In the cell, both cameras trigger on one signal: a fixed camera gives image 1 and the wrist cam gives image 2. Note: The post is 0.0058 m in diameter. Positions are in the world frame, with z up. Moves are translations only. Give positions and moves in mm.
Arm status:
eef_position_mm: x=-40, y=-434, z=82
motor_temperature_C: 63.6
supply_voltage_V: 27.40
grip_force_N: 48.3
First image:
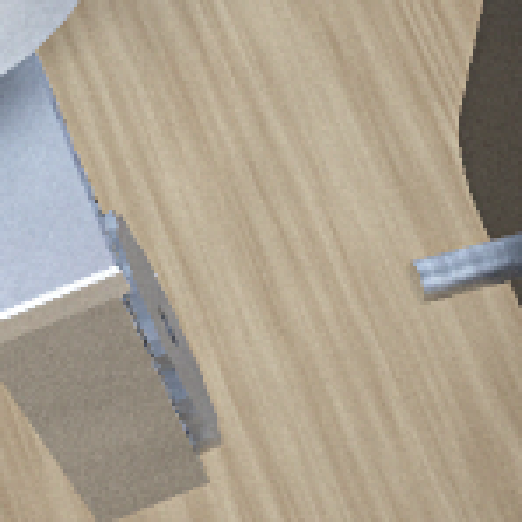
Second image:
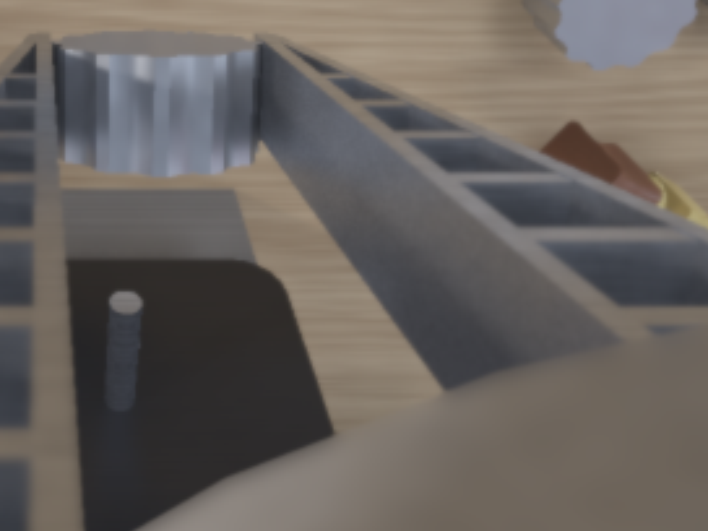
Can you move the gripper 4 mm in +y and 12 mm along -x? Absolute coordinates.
x=-52, y=-430, z=82
